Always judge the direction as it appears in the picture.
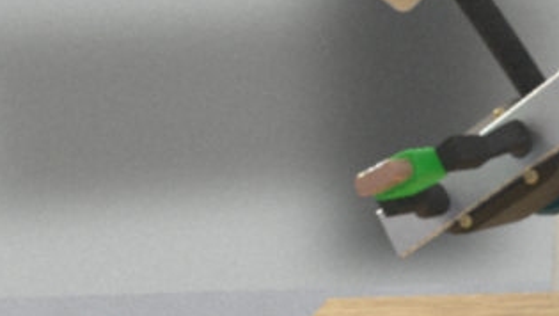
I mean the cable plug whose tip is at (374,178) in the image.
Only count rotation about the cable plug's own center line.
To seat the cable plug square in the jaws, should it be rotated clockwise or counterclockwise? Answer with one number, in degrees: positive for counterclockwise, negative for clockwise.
9.5

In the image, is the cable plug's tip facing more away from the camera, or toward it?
Toward
